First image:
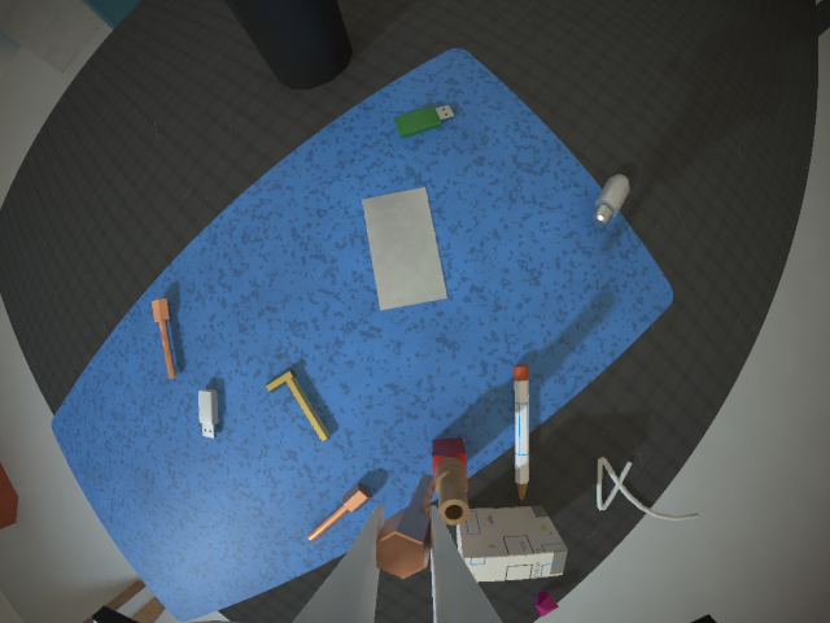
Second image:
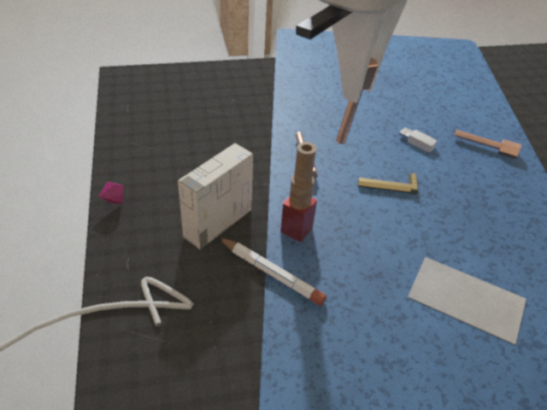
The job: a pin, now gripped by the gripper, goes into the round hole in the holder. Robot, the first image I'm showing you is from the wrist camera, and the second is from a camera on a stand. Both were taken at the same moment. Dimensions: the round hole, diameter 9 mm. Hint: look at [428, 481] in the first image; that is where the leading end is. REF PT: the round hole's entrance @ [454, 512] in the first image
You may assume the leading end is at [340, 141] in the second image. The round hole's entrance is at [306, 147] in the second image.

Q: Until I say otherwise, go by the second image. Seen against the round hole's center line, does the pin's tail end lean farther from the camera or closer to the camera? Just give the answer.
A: Farther

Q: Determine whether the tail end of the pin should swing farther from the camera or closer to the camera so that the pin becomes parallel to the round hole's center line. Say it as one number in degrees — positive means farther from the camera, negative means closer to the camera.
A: -2

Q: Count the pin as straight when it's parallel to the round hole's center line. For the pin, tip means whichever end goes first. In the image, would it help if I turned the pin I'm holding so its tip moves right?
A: Yes
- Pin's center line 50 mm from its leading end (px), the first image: [409, 529]
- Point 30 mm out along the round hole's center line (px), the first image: [456, 544]
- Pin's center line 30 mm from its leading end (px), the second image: [351, 108]
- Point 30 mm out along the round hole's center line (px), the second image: [310, 115]
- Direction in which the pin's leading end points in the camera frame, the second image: [-0.17, 0.73, 0.66]
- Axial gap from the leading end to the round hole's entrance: 11 mm
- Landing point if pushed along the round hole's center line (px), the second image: [338, 152]
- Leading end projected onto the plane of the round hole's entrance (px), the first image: [428, 473]

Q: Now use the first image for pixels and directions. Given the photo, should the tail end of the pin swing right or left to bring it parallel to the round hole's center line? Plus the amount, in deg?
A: Right, 5°

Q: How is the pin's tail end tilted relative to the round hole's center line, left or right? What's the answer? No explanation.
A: Left
